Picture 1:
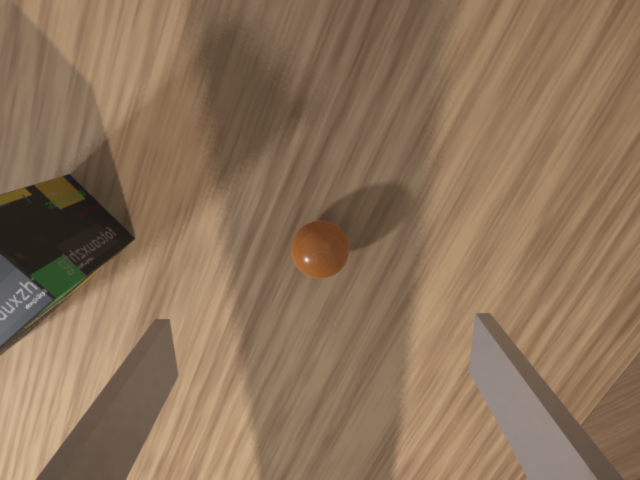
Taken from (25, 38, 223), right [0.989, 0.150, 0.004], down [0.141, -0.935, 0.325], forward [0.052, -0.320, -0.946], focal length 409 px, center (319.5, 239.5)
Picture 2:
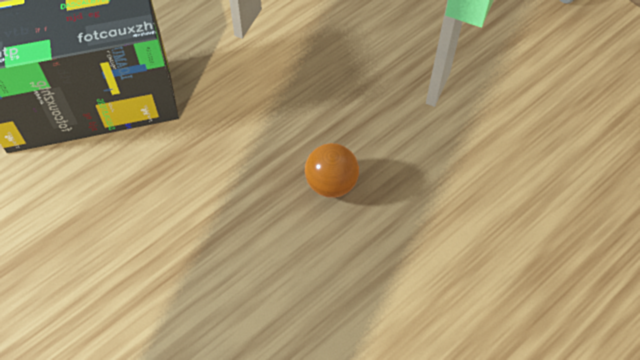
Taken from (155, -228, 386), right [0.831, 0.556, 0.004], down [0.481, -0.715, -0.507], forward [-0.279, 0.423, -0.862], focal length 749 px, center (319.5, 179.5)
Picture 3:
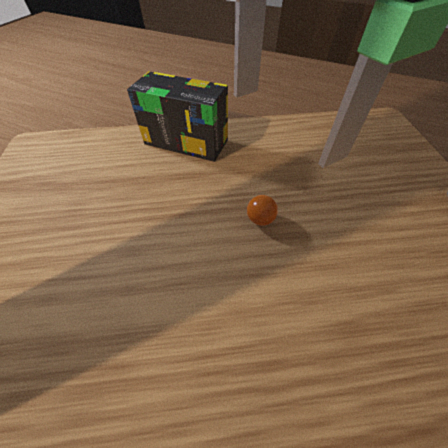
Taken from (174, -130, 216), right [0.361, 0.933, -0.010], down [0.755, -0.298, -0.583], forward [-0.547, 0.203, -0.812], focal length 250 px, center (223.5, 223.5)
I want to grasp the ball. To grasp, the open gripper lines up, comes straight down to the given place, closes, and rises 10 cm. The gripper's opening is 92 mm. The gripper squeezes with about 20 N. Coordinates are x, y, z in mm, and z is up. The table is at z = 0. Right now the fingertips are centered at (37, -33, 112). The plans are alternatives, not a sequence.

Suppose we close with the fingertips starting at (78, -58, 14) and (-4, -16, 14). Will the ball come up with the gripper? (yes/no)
yes

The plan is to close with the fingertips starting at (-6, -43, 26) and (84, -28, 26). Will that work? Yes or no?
No

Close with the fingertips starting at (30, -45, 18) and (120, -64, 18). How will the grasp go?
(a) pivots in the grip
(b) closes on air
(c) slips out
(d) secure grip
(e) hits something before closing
e

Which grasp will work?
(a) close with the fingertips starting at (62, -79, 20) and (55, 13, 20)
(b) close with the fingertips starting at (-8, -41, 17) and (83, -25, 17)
(b)

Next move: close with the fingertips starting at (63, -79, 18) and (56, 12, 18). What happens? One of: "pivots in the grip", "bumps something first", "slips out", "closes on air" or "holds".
slips out
